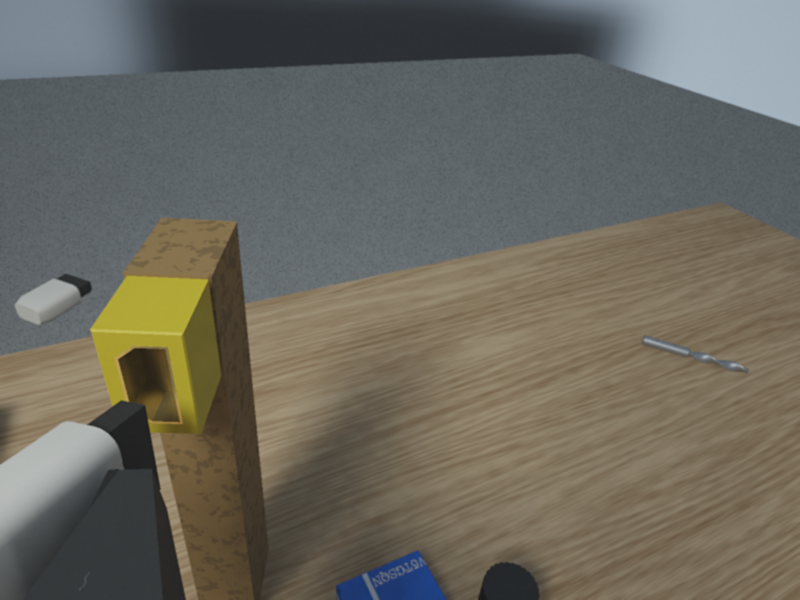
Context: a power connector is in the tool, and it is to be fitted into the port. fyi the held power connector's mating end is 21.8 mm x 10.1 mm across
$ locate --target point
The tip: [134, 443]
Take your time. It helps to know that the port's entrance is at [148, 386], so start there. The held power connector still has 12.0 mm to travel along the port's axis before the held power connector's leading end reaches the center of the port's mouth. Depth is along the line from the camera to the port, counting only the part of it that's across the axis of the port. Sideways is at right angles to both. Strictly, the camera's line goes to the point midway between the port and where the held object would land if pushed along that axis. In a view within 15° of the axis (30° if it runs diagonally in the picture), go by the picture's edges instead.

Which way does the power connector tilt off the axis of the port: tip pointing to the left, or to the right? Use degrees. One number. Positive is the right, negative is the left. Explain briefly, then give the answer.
Tip at [134, 443]
30 mm back along its center line: [11, 545]
If it were straight, that would be at [73, 575]
The difference has a component of 70.3 px to the left
At about 6.29 px/mm, that's 70.3 / 6.29 = 11.2 mm
Its rear end leans asin(11.2 / 30) = 22° that way, so its tip points to the right
Answer: 22
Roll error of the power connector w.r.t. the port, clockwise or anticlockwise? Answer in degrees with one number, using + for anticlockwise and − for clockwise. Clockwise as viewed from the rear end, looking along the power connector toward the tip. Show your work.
Across its tip, its midline runs from [125, 400] to [142, 483]
Matched to the port, that would run from [129, 401] to [139, 482]
So it's rolled about 5° anticlockwise
Answer: 5
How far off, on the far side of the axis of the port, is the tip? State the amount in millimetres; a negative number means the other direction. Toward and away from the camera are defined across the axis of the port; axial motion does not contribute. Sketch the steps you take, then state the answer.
Tip at [134, 443], port at [148, 386]
Gap along the axis ≈ 12.0 mm
Pushed straight in, it lands at [152, 403]
Its miss has a component of 15.3 px further from the camera
Scale that way ≈ 3.08 px/mm
Offset = 15.3 / 3.08 = 5.0 mm
Answer: 5.0
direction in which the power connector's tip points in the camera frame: [0.30, -0.36, 0.88]
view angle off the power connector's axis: 54 deg
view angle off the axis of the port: 47 deg
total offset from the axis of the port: 5.5 mm
